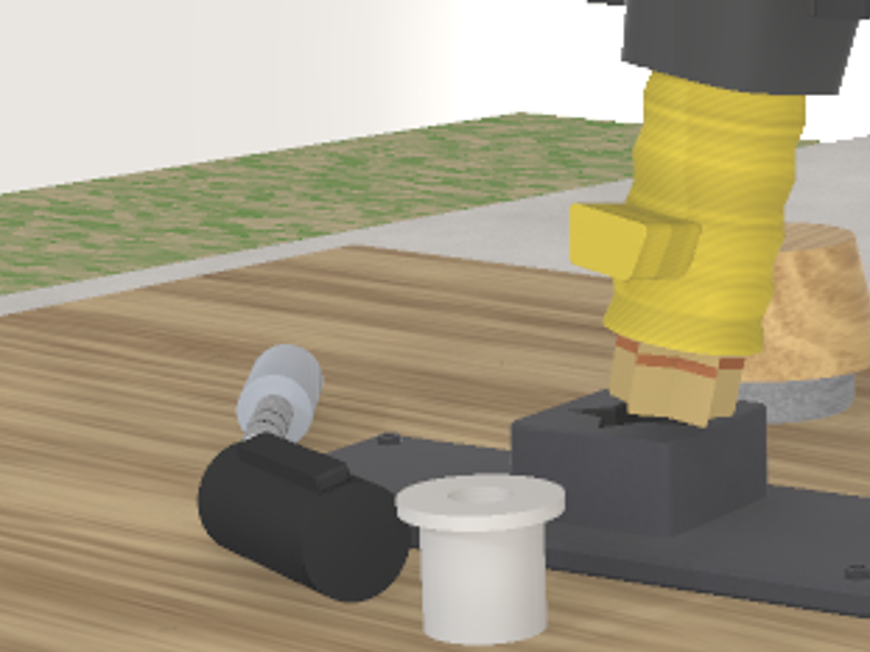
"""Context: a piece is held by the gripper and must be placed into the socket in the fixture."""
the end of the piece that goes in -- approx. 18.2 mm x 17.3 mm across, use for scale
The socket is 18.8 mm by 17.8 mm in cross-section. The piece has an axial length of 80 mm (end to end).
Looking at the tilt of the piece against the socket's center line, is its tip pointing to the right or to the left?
Left
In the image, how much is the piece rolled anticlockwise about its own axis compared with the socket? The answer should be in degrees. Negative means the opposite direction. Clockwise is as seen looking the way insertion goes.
-7
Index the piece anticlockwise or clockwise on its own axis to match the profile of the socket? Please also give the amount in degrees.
Anticlockwise, 7°
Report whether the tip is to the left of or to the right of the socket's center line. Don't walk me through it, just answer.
Right
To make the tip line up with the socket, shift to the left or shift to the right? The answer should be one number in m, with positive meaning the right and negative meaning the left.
-0.0043
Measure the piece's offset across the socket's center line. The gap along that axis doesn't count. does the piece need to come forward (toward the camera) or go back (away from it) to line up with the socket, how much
back, 12.7 mm
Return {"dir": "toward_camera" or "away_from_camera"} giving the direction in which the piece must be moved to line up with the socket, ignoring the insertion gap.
{"dir": "away_from_camera"}
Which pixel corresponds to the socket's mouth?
(639, 413)
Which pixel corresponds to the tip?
(669, 409)
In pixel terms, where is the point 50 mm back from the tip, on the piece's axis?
(734, 55)
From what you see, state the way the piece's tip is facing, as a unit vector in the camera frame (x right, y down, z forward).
[-0.17, 0.94, 0.29]
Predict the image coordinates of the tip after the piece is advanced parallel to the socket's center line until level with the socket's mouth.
(669, 432)
